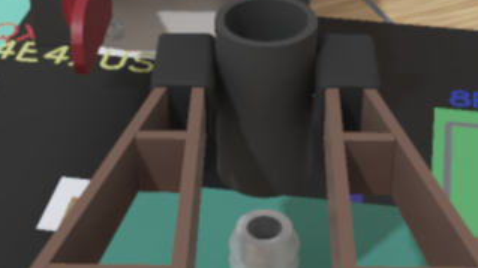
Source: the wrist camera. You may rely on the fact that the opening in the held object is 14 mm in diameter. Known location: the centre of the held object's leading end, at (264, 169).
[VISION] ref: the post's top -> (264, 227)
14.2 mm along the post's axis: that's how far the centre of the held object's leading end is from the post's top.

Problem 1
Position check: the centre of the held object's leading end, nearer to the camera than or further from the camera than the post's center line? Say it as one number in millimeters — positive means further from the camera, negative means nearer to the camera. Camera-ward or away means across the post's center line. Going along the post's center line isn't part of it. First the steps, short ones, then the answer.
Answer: Leading end at (264, 169), post at (264, 227)
Gap along the axis ≈ 14.2 mm
Pushed straight on, it lands at (263, 227)
Its miss has a component of 0.2 px further from the camera
Scale that way ≈ 3.54 px/mm
Offset = 0.2 / 3.54 = 0.1 mm
Final answer: 0.1
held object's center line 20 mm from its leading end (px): (265, 77)
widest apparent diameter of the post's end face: 56 px
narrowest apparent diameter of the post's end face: 37 px
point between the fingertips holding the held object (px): (265, 60)
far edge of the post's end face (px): (264, 209)
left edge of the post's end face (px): (236, 227)
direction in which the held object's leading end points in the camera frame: [-0.01, 0.82, 0.58]
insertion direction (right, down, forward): [0.00, 0.82, 0.58]
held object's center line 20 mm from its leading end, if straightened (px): (264, 77)
